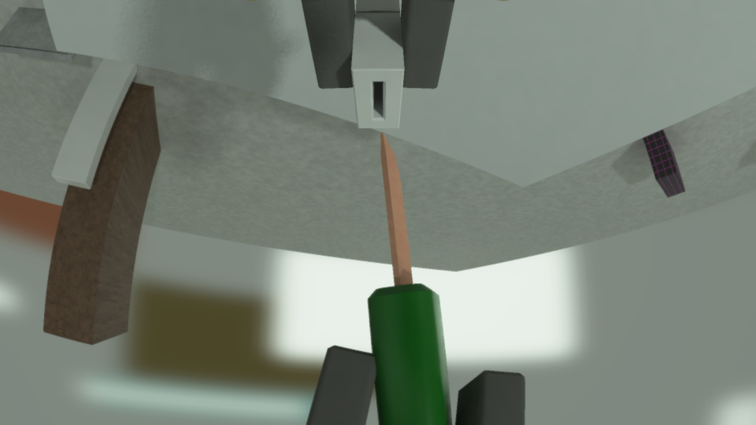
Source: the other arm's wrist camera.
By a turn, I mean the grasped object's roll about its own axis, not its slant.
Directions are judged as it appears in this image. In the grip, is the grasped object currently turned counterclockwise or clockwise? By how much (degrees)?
17 deg counterclockwise
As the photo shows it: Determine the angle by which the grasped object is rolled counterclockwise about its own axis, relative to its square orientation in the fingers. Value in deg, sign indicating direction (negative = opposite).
17
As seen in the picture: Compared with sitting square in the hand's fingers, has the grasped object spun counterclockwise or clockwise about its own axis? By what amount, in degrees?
17 deg counterclockwise
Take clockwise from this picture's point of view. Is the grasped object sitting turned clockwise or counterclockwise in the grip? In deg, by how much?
17 deg counterclockwise
